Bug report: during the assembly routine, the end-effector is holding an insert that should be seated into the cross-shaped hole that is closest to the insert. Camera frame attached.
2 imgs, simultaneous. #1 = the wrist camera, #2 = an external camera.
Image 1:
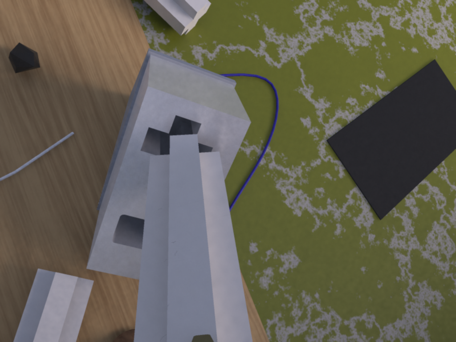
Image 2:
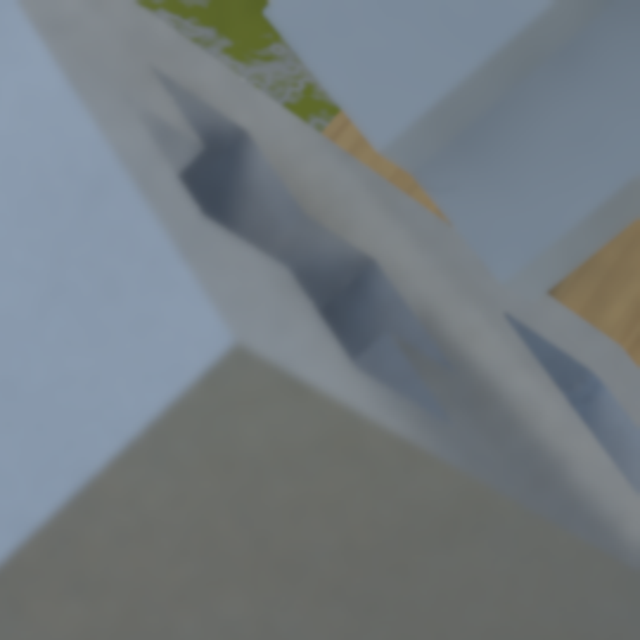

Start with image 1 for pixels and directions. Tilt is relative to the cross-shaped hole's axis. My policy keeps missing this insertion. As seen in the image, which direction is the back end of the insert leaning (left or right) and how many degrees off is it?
Left, 2.0 degrees
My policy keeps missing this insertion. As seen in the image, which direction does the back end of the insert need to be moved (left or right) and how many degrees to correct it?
Right, 2.0 degrees
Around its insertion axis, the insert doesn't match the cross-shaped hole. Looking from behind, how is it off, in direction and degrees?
Counter-clockwise by 23.6°
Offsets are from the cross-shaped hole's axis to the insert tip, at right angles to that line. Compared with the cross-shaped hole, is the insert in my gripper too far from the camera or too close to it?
It's too far from the camera.
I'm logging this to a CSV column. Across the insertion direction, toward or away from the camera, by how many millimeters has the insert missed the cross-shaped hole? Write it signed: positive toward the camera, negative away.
-5
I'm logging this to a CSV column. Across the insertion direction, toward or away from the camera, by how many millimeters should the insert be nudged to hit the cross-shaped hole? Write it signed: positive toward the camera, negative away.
5
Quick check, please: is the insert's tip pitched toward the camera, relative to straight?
Yes
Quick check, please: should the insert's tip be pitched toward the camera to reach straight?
No
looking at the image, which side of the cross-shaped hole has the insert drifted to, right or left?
right
